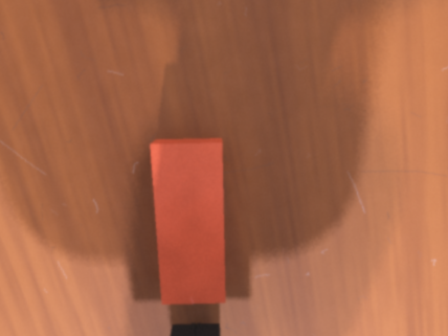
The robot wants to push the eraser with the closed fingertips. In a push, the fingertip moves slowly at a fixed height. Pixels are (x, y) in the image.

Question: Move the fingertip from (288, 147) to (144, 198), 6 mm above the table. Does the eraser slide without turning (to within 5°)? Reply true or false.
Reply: false
